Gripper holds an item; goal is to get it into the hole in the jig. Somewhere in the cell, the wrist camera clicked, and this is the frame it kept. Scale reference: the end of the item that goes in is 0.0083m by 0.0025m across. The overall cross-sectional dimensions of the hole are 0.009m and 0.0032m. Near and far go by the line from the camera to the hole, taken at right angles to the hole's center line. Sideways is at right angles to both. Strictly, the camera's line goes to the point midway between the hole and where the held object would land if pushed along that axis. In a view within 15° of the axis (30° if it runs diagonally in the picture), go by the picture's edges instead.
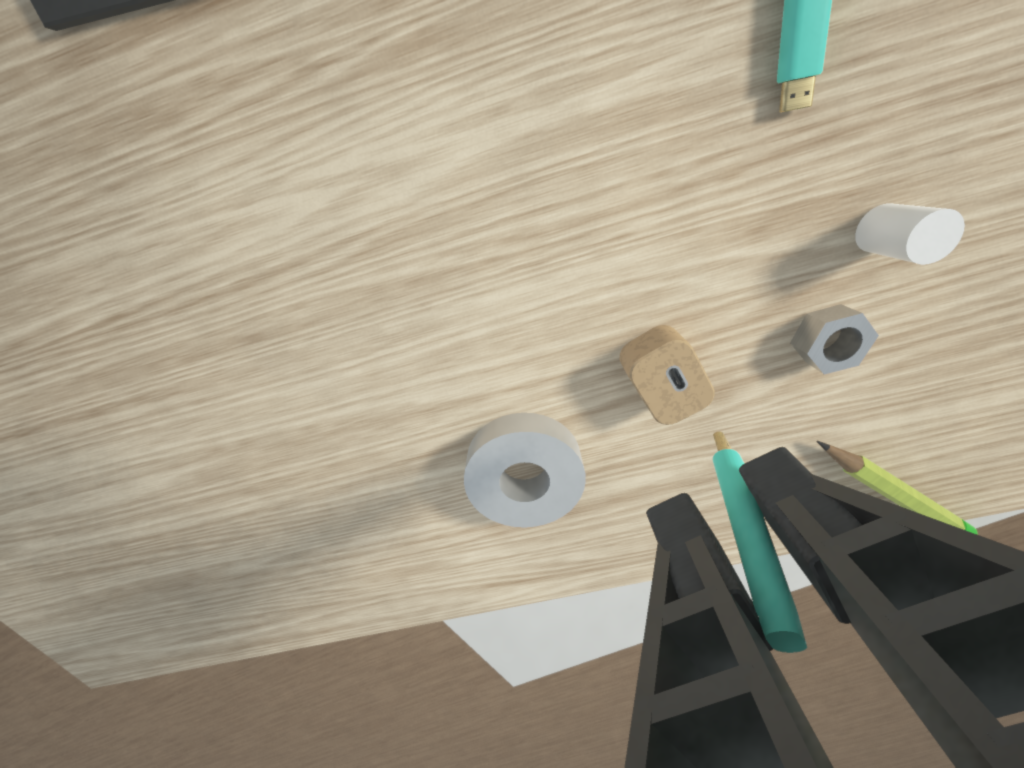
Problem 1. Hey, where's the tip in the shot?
(722, 441)
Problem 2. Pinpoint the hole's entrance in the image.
(676, 378)
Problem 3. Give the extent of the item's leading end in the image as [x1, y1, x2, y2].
[712, 430, 730, 451]
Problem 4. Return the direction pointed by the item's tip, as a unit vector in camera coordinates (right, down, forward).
[0.14, -0.63, 0.76]
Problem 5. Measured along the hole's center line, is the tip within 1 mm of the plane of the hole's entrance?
no
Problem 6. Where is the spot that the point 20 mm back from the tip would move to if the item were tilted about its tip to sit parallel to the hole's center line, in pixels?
(763, 494)
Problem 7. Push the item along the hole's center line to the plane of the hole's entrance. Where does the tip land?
(676, 381)
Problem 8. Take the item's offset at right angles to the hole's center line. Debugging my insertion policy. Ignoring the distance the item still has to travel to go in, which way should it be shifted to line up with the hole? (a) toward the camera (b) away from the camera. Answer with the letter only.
a
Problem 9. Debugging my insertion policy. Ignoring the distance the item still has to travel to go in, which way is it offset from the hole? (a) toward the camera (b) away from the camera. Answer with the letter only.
b
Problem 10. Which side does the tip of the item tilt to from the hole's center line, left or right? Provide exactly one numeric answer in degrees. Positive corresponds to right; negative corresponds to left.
15
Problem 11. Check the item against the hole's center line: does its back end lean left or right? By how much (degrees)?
left, 15°
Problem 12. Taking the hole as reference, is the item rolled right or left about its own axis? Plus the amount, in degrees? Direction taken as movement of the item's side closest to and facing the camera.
0°
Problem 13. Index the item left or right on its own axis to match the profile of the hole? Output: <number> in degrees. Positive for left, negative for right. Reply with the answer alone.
0
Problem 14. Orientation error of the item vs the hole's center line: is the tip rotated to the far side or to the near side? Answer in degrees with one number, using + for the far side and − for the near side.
-4
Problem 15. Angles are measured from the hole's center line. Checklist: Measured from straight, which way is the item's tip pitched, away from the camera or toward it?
The tip is pitched 4° toward the camera.
